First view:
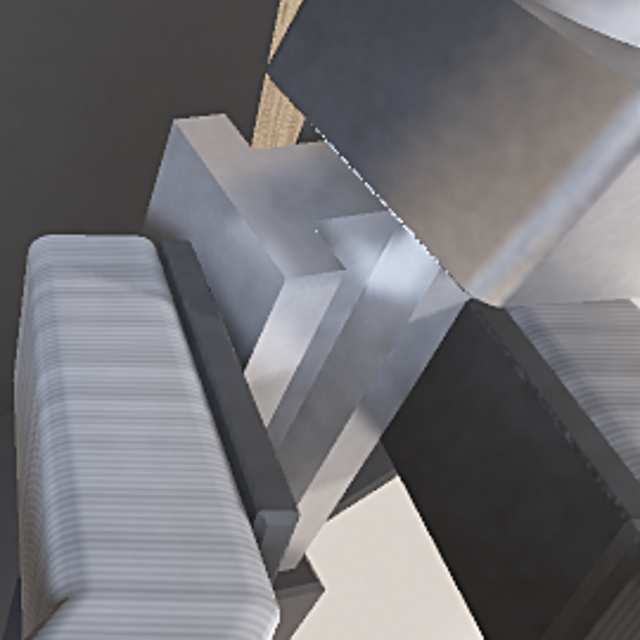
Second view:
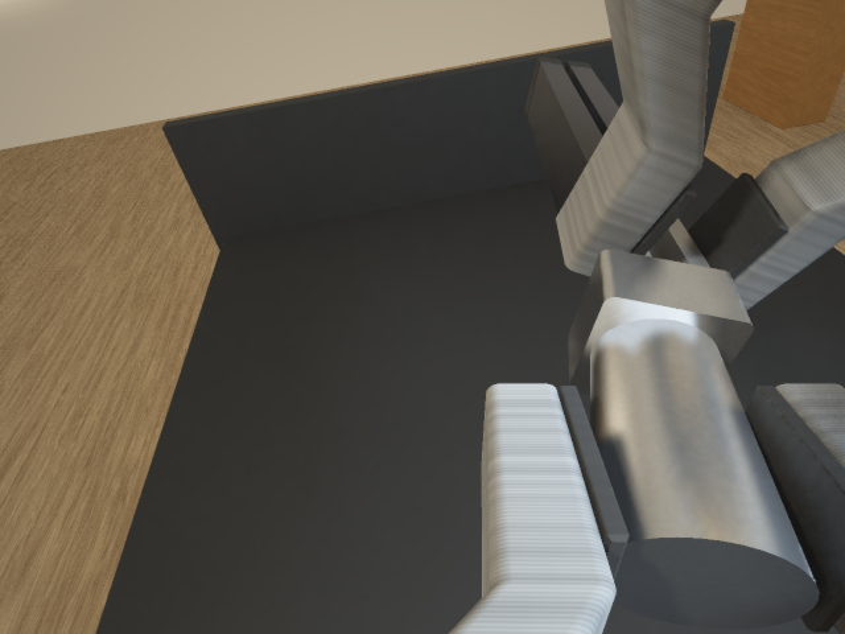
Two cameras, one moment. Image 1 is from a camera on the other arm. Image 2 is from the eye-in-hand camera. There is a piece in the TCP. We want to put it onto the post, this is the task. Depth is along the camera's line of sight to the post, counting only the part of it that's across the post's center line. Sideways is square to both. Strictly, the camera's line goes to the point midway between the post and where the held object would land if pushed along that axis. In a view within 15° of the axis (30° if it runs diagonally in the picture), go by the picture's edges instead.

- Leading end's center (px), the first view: (485, 169)
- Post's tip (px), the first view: (327, 177)
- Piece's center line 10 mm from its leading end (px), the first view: (580, 47)
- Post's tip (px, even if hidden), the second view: (666, 317)
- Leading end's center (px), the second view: (642, 308)
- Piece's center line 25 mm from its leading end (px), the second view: (662, 409)
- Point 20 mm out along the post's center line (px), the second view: (704, 395)
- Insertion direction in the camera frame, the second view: [0.04, -0.66, 0.75]
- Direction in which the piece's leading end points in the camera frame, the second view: [0.21, -0.63, 0.75]
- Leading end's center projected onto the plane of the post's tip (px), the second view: (637, 296)
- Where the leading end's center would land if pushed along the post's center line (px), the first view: (463, 206)

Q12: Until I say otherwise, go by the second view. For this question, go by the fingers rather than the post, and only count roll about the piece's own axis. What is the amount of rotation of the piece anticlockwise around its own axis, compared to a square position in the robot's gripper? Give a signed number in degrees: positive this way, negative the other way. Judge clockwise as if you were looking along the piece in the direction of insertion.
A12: -6

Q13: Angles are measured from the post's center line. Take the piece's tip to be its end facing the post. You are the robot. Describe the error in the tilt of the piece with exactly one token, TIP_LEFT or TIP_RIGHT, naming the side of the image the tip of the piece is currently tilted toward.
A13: TIP_RIGHT

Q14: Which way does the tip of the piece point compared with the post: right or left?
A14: Right

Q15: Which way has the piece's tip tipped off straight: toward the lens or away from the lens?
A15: Away from the lens, by 6°.

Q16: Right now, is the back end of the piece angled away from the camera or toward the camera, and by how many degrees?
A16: Toward the camera, 6 degrees

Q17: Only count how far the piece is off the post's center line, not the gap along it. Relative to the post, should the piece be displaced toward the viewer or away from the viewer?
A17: Away from the viewer

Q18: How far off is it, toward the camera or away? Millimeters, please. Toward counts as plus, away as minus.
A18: +8.3 mm

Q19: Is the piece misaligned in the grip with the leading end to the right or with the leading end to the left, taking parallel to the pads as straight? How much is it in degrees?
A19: Right, 11°

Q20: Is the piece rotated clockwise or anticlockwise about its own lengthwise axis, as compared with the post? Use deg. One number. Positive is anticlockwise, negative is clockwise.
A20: 2

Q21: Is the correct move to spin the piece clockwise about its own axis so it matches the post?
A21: Yes

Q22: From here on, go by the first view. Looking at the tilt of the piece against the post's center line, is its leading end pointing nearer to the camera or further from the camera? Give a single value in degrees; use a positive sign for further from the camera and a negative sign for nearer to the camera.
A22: -7
